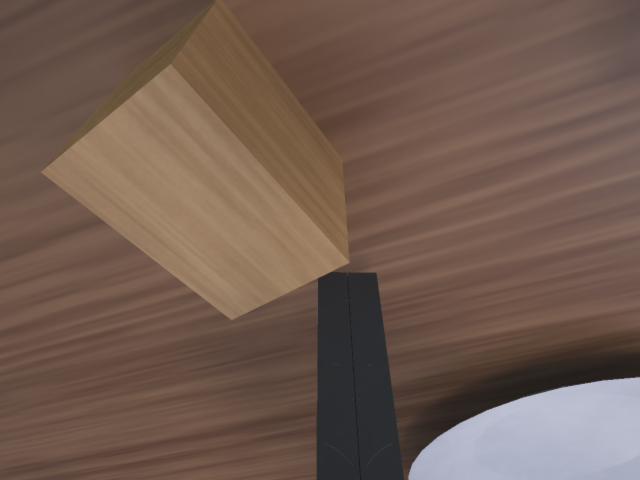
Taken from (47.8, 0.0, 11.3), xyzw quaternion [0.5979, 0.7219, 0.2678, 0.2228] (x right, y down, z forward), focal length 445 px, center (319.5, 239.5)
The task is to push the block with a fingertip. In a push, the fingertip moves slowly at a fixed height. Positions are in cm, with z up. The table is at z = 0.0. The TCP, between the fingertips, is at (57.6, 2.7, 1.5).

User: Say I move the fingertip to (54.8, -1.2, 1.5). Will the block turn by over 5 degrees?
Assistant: Yes

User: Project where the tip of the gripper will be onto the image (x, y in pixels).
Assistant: (224, 189)

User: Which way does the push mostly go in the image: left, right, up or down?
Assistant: left
